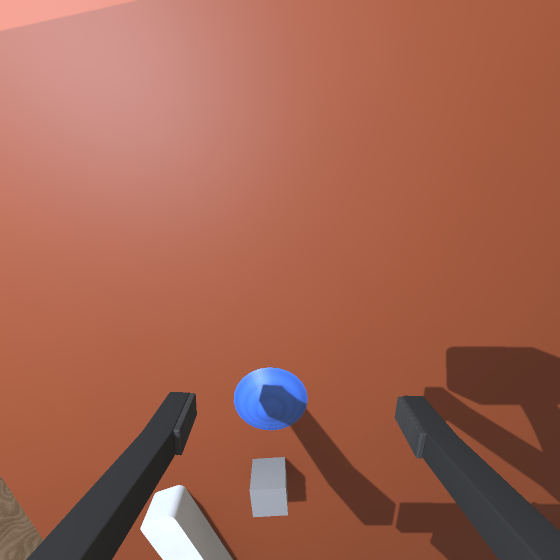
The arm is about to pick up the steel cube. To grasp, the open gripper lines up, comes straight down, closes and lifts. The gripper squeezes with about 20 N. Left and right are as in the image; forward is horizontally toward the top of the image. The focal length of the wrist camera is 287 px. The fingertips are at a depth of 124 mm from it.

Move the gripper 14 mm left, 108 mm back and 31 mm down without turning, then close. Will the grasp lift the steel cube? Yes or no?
No

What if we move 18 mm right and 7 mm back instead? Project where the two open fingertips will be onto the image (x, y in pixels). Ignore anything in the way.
(239, 417) and (435, 420)
